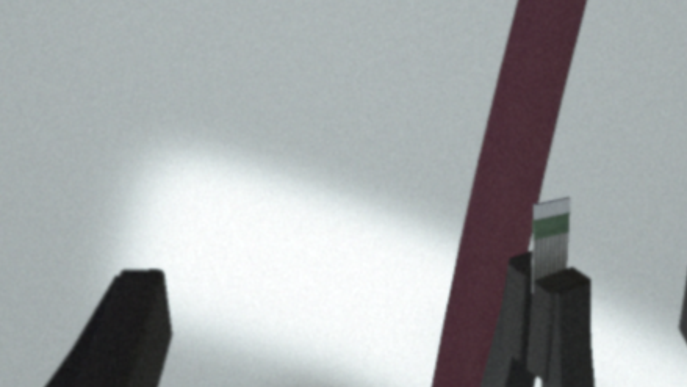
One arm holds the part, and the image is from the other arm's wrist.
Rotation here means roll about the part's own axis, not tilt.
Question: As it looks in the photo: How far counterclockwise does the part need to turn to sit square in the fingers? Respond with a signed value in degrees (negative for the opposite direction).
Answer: 13
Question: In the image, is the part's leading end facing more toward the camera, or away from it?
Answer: toward
